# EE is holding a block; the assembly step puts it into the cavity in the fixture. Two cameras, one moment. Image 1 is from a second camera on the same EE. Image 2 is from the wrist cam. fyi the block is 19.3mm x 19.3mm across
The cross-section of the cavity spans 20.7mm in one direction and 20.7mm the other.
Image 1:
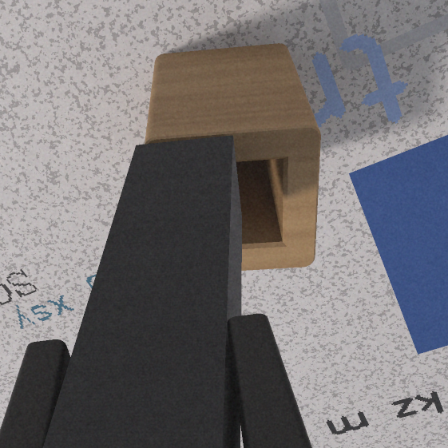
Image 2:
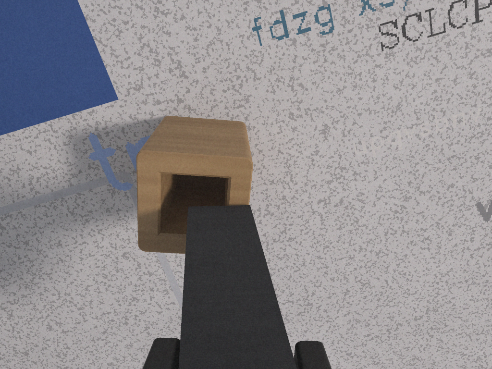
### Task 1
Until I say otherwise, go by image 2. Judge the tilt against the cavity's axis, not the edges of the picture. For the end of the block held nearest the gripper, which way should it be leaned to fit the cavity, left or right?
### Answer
left
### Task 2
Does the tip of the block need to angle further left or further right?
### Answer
Further right
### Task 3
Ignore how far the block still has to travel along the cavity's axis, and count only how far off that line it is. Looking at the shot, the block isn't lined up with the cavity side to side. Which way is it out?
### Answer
Right
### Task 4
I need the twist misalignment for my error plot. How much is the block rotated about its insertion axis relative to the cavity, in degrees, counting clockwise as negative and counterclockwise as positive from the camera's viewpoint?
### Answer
3°
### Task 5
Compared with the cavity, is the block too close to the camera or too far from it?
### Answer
Too far
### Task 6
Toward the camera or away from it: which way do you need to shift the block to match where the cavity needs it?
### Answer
Toward
